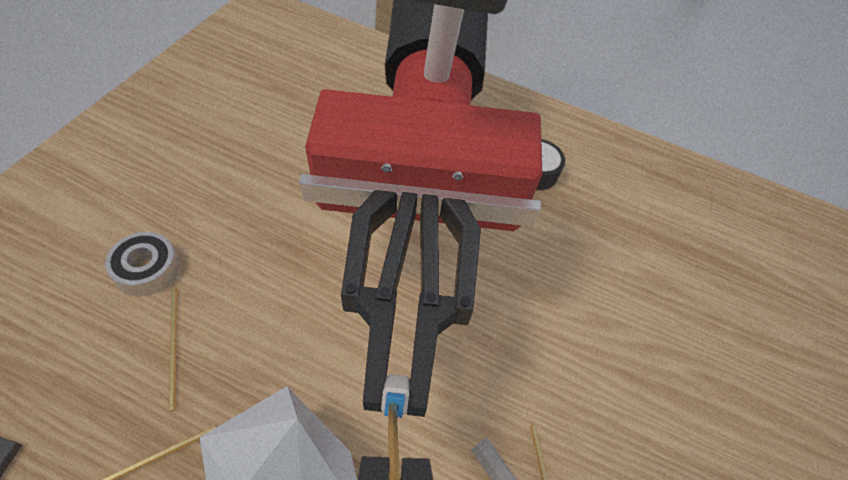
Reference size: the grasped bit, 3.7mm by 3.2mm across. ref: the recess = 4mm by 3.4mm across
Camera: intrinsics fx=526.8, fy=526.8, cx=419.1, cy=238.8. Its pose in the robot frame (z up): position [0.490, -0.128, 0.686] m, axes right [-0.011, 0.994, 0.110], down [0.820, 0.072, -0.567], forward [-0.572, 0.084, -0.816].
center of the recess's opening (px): [394, 407]
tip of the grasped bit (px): [392, 406]
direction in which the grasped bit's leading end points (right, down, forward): [-0.06, -0.08, 1.00]
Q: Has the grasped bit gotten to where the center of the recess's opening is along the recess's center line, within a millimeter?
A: yes
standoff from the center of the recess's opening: 0.0003 m
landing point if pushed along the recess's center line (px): [392, 406]
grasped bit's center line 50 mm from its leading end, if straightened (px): [381, 472]
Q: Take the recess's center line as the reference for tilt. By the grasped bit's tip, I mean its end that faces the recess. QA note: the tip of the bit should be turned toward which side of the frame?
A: Right
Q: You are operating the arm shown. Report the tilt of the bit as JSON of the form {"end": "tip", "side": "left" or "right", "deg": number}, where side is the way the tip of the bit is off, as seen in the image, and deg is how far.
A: {"end": "tip", "side": "left", "deg": 4}
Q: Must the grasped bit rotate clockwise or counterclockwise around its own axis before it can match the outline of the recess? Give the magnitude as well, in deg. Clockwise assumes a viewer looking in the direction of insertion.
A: clockwise, 3°
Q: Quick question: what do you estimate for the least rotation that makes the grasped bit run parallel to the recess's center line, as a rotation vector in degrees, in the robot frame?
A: [3, -1, -3]
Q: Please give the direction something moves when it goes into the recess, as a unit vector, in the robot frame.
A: [-0.62, 0.09, -0.78]
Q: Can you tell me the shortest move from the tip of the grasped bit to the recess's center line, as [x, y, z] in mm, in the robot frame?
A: [0.4, 0.7, -0.3]
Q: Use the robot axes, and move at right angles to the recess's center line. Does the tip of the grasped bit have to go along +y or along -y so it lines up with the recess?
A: +y
